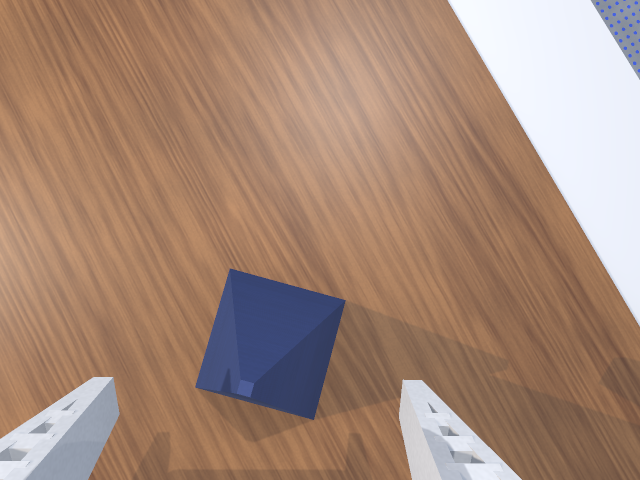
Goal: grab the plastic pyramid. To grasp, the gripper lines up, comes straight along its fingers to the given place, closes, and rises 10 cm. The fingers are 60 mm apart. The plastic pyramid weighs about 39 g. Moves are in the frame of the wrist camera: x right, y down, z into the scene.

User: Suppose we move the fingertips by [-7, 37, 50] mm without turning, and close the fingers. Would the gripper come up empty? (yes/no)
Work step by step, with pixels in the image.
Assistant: Open fingertips: [168, 452] and [351, 453]
Their height above the table: 10 mm
Way in: clear.
Between the pads: nothing. They close 10 mm short of it.
Answer: yes

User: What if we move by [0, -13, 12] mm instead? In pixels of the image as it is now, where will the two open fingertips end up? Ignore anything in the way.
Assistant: [140, 322] and [391, 325]

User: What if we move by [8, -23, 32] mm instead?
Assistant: [199, 273] and [408, 276]
